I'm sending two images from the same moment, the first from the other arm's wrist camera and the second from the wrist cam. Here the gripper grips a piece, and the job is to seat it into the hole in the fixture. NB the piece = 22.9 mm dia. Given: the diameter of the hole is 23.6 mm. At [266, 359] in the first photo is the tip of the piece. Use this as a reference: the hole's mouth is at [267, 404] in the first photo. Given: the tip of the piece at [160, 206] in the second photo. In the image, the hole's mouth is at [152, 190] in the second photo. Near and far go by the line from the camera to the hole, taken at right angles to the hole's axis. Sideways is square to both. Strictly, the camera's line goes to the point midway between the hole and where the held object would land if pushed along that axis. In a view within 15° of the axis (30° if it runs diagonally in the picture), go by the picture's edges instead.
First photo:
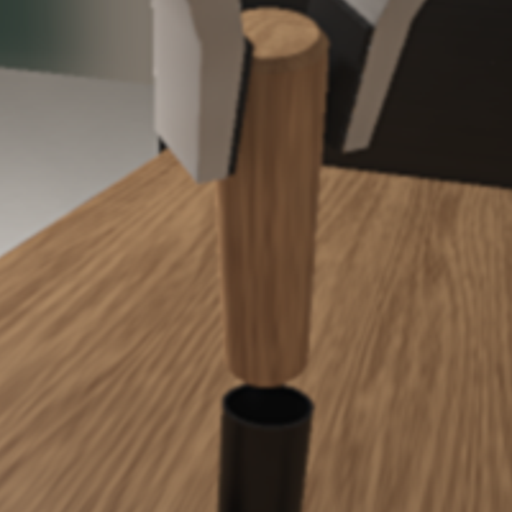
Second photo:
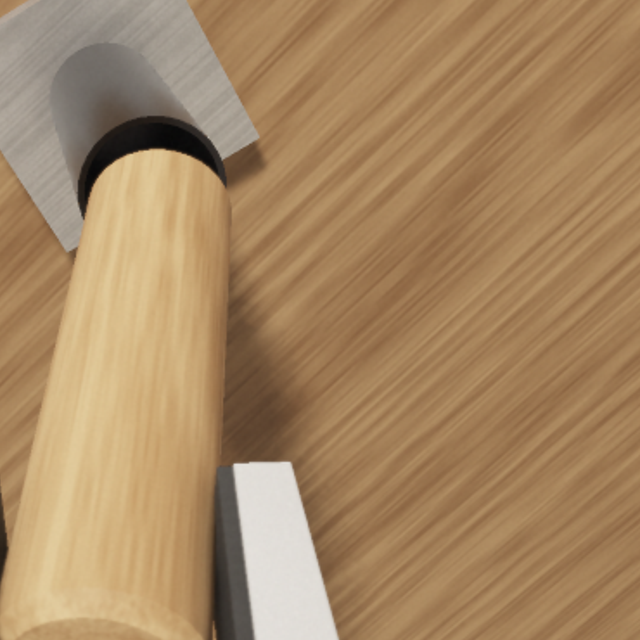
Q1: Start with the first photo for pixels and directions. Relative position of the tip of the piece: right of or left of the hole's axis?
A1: Left
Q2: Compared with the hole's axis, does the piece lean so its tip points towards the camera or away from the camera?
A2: Away
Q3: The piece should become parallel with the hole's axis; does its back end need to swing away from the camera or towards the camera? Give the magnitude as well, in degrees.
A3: Away, 19°
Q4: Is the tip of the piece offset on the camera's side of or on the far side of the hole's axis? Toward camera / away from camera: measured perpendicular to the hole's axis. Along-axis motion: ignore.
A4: Far side
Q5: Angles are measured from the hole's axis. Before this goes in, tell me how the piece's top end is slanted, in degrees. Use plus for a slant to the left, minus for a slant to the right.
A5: +3°
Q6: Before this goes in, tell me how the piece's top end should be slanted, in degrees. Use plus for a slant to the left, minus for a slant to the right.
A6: -3°
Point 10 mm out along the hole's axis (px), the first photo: [270, 372]
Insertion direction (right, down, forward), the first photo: [-0.06, 0.84, 0.54]
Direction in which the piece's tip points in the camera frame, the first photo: [0.01, 0.62, 0.78]
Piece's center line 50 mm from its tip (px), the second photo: [131, 418]
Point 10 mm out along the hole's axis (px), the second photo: [161, 208]
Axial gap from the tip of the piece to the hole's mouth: 13.2 mm
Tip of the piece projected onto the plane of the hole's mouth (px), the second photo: [148, 182]
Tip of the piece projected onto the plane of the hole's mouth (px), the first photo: [263, 402]
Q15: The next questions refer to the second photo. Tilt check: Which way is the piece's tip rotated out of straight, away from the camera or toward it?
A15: The tip is rotated 8° toward the camera.
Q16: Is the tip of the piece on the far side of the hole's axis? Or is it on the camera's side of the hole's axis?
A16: Camera's side
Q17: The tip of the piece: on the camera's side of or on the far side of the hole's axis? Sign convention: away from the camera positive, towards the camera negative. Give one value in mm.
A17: -1.6
